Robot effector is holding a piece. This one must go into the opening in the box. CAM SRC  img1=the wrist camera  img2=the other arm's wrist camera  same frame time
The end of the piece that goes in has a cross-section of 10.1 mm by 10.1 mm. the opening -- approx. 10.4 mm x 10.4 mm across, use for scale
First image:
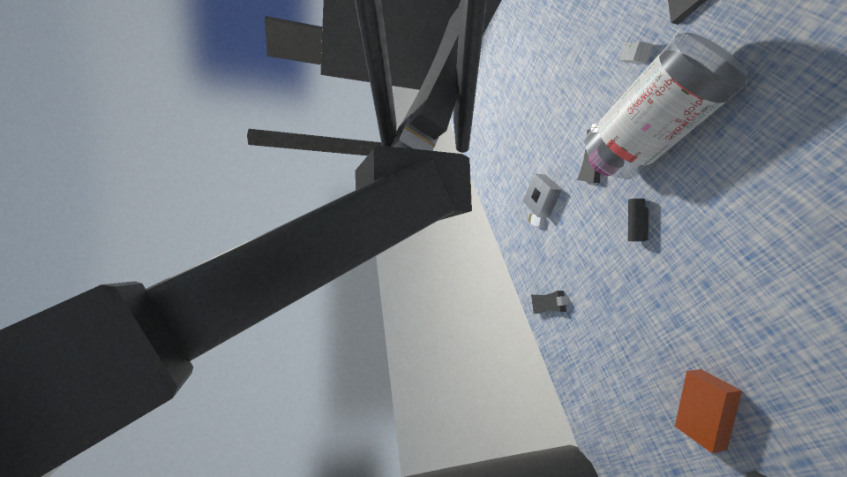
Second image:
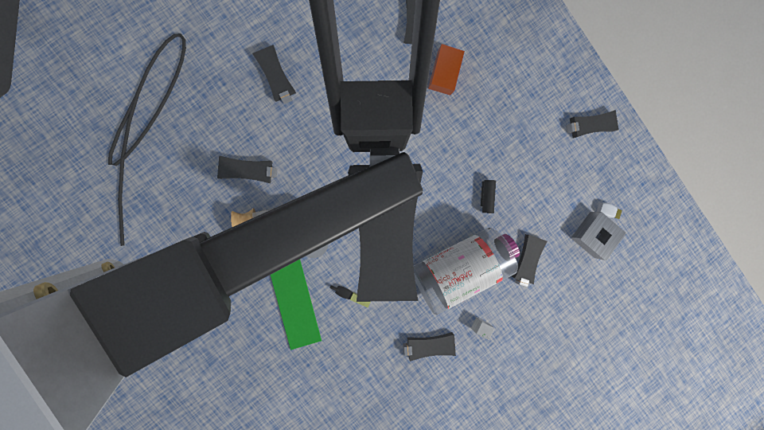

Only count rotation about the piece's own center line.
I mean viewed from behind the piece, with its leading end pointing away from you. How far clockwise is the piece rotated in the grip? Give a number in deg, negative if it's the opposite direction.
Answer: -27
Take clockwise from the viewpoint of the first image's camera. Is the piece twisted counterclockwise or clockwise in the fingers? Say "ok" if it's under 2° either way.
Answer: Clockwise
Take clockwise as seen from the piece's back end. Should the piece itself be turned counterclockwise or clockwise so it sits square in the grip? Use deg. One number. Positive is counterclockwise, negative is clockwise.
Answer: -27
